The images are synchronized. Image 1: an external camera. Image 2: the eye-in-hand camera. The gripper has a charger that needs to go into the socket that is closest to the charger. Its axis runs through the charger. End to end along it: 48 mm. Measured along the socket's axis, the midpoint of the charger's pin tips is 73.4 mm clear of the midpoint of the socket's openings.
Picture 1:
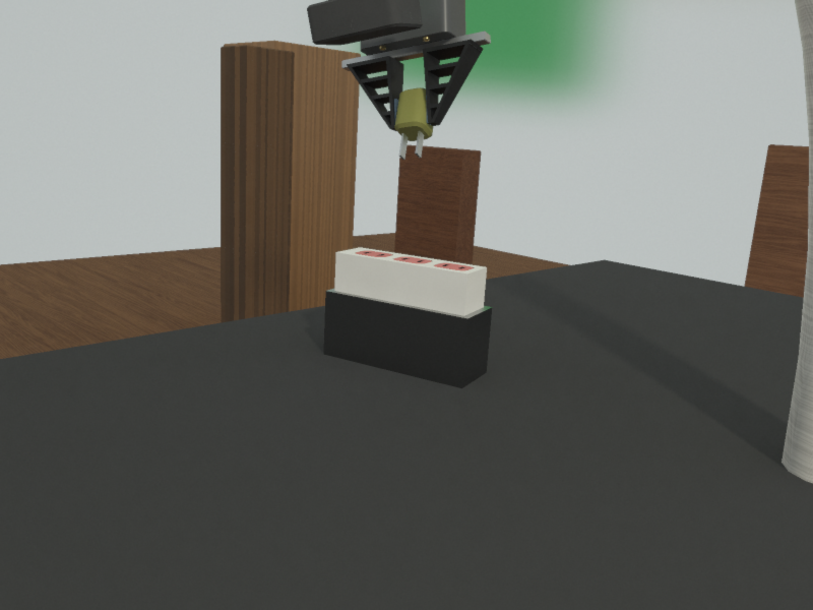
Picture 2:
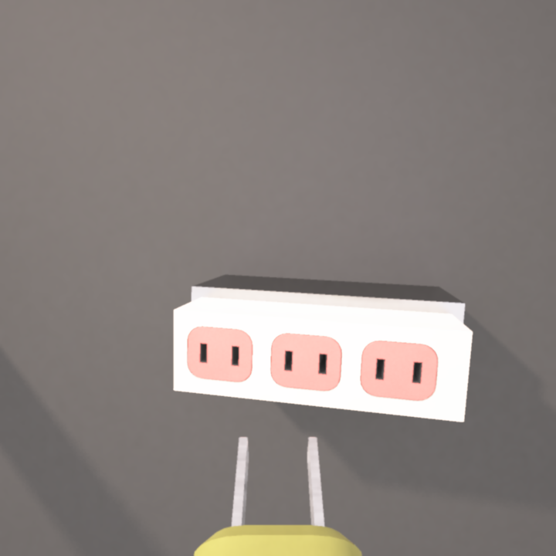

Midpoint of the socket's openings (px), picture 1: (412, 260)
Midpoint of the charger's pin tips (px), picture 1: (409, 156)
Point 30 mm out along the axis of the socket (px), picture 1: (415, 218)
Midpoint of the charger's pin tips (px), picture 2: (278, 445)
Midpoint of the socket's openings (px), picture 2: (305, 362)
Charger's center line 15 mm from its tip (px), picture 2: (278, 532)
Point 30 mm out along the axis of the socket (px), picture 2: (294, 394)
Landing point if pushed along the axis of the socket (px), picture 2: (313, 340)
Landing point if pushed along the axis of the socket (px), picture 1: (403, 261)

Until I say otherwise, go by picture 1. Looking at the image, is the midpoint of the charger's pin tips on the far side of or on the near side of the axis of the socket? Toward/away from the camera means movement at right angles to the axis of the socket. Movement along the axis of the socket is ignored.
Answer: Near side

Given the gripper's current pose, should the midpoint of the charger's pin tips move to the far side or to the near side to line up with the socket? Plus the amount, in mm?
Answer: Far side, 6.1 mm

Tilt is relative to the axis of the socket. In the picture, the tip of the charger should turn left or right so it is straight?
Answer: right

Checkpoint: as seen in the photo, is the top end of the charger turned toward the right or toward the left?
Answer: right

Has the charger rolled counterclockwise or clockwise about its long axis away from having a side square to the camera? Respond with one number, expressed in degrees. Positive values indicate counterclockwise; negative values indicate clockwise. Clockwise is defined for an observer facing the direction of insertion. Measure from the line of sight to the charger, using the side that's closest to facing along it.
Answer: -31

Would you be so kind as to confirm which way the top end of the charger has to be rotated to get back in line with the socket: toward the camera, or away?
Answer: Toward

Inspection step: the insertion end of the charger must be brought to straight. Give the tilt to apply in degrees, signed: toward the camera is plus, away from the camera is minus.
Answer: -30°
